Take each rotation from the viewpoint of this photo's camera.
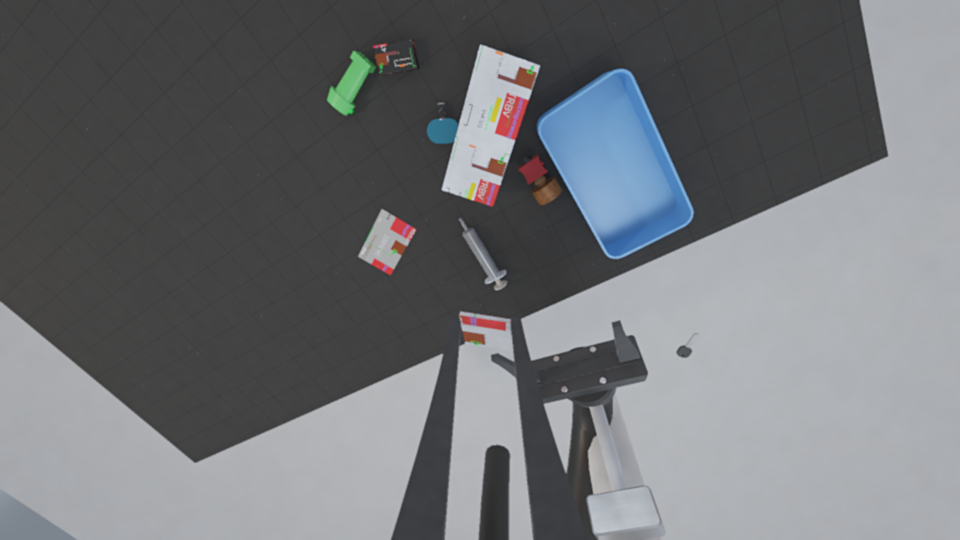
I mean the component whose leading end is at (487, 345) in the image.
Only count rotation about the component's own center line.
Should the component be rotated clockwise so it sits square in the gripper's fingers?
no
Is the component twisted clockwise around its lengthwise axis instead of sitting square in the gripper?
yes
